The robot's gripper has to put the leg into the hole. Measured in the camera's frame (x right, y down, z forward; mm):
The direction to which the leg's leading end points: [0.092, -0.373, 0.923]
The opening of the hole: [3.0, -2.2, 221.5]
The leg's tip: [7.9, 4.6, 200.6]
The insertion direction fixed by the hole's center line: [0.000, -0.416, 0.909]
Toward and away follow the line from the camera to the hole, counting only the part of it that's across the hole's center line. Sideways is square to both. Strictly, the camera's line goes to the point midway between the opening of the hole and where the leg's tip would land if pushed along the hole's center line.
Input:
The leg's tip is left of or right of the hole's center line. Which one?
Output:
right
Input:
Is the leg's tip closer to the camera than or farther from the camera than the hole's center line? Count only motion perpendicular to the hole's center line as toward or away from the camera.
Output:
closer
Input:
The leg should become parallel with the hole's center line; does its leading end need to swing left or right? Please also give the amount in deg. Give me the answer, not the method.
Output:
left, 5 deg
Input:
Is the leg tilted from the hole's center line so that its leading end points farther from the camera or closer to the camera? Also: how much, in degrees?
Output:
farther, 3 deg
